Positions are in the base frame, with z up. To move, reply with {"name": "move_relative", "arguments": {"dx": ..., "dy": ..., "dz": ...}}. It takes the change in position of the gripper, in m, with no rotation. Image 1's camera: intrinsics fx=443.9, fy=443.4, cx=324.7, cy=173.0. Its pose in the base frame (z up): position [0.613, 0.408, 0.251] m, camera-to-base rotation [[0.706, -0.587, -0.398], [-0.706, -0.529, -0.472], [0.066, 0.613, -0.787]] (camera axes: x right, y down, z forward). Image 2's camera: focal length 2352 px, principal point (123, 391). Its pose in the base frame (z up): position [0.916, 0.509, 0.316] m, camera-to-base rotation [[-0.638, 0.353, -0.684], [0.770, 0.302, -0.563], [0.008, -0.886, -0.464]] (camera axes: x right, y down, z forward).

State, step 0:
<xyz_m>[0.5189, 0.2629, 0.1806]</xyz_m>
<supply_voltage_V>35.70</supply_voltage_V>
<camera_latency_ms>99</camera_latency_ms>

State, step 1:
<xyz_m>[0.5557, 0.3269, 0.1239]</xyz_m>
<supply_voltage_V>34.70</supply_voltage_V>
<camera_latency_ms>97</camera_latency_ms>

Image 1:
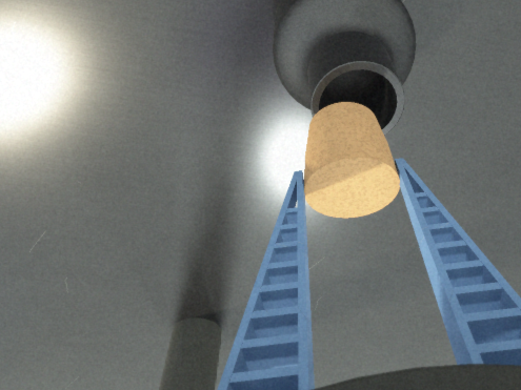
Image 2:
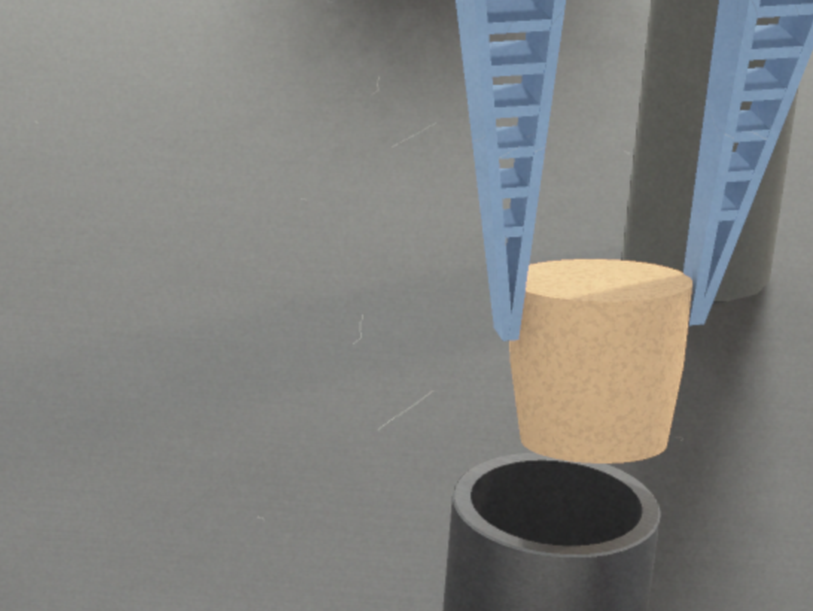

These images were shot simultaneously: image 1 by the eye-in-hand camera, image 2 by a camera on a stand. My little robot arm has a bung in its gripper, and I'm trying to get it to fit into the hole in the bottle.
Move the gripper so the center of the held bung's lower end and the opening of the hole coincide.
{"name": "move_relative", "arguments": {"dx": 0.0077, "dy": -0.0024, "dz": -0.0107}}
